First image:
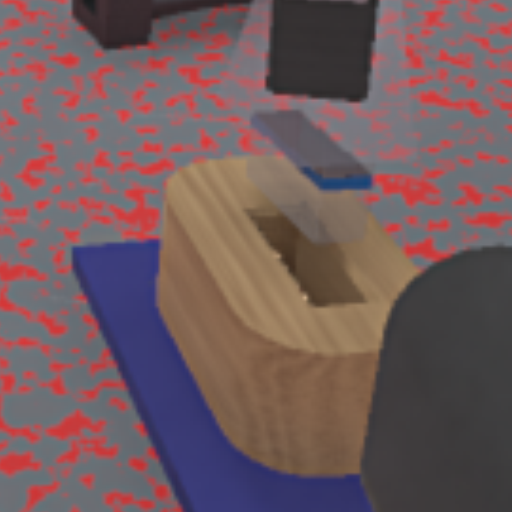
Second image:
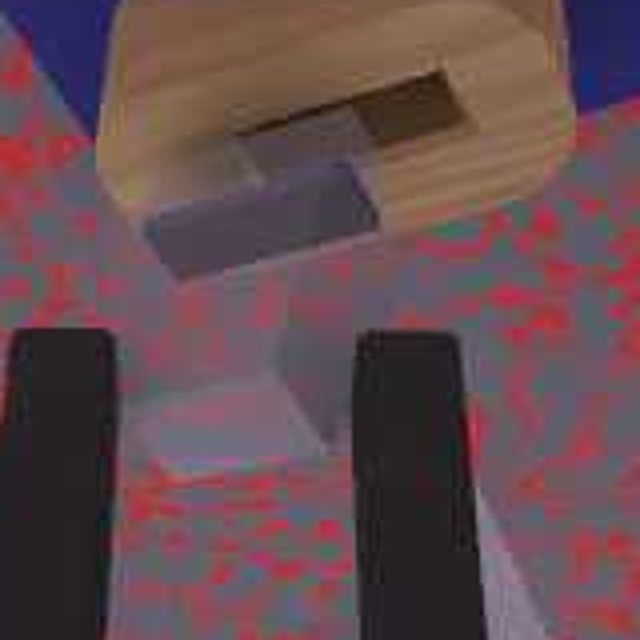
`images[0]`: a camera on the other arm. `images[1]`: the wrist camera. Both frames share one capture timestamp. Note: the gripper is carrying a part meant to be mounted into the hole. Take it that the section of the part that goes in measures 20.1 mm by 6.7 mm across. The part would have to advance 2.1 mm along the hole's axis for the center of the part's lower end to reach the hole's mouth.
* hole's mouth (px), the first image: (308, 252)
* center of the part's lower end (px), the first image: (301, 207)
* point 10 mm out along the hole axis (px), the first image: (317, 184)
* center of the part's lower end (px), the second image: (271, 159)
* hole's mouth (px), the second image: (349, 135)
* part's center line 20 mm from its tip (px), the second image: (241, 320)
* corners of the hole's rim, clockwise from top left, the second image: (232, 140), (442, 75), (468, 130), (263, 190)
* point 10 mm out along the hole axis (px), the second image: (349, 213)
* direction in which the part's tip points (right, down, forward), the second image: [0.12, -0.76, 0.64]
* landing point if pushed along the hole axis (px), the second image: (272, 143)
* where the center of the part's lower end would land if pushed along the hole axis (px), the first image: (300, 221)
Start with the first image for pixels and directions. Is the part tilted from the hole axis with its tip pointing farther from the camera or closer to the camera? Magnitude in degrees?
5° closer
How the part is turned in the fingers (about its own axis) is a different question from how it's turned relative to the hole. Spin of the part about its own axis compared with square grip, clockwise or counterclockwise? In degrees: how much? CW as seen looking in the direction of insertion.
28° counterclockwise
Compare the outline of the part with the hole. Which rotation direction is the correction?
Clockwise
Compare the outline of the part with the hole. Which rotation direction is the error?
Counterclockwise
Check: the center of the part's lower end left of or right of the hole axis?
left
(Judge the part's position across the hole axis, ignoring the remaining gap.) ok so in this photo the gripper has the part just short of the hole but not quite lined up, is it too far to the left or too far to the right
too far to the left
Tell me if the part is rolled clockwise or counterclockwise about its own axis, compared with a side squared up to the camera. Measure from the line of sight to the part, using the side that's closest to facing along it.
counterclockwise
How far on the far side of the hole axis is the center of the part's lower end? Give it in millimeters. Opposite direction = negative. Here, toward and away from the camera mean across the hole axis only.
7.0
